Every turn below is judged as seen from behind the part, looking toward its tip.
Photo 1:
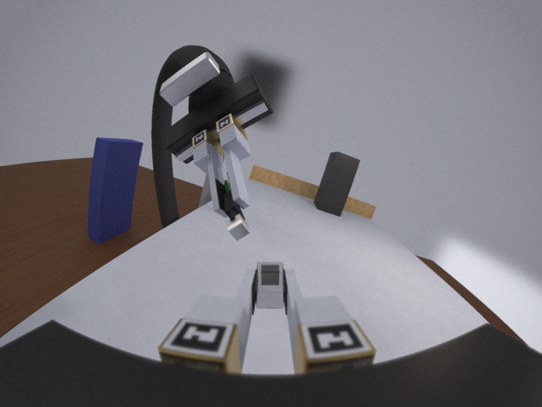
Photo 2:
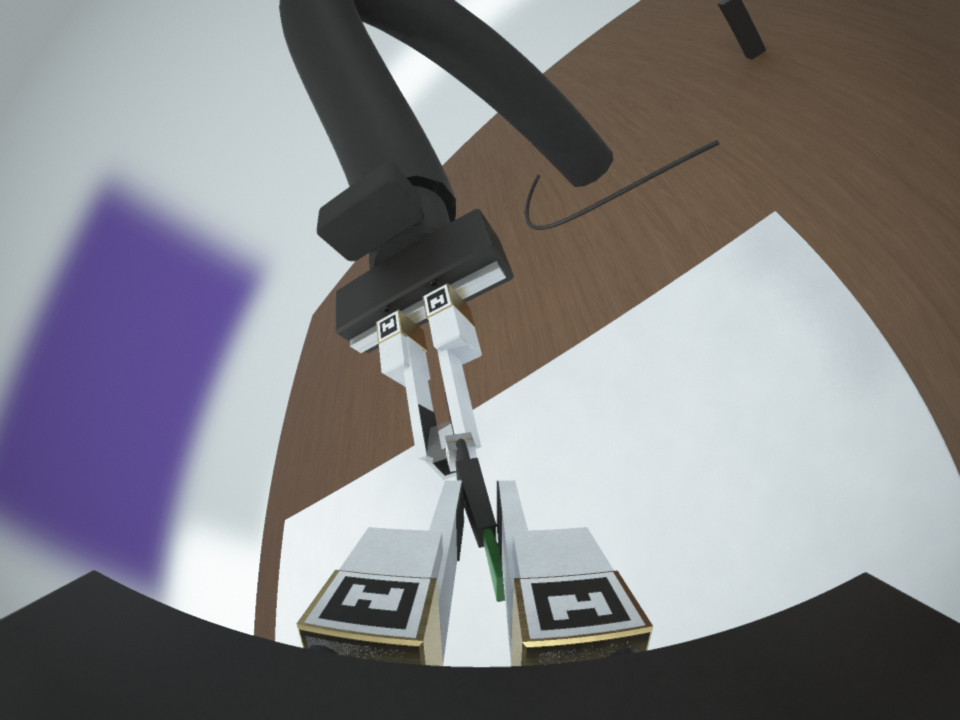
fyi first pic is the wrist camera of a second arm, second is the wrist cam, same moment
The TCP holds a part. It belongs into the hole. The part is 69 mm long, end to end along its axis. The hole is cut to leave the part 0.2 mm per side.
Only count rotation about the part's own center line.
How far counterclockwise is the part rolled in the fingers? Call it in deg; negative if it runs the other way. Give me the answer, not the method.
1
